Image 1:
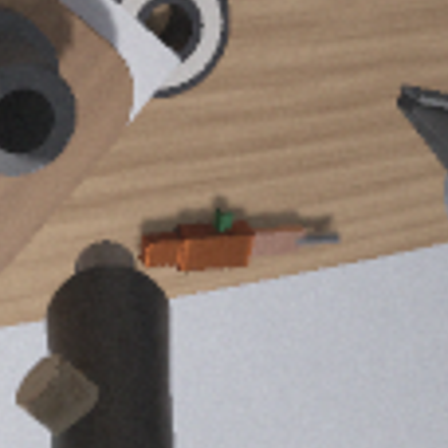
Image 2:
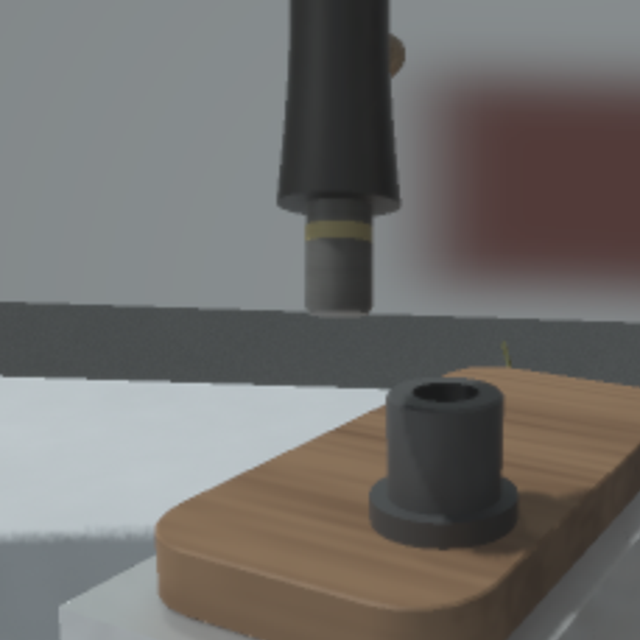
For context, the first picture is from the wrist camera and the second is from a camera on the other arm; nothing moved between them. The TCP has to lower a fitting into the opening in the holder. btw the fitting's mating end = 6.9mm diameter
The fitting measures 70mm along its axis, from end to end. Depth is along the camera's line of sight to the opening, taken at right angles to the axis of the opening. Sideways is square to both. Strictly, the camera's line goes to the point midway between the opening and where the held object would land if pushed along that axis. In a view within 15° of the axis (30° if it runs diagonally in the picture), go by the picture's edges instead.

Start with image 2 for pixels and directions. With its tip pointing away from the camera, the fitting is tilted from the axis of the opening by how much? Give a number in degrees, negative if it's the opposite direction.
-18
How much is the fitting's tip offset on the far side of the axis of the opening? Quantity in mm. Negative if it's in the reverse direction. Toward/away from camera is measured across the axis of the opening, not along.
-8.7
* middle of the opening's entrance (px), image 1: (21, 122)
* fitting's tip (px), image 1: (105, 265)
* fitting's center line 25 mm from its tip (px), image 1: (112, 403)
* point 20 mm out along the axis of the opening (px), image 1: (80, 205)
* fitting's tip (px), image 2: (339, 314)
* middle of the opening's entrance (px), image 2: (445, 391)
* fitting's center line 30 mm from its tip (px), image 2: (339, 33)
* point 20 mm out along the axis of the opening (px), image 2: (447, 220)
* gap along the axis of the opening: 11.1 mm
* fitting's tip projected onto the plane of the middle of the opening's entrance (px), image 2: (340, 416)
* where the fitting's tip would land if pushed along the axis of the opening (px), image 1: (73, 217)
